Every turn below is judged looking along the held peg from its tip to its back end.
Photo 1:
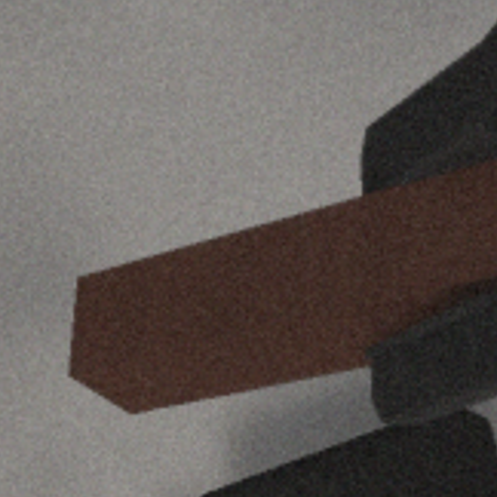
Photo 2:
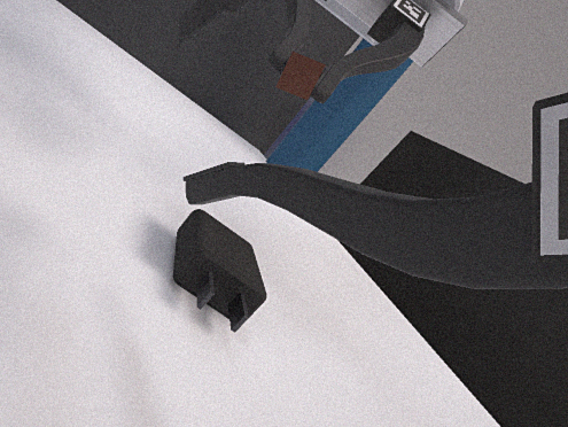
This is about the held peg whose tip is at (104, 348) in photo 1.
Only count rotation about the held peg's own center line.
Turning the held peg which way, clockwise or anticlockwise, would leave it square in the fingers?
Clockwise
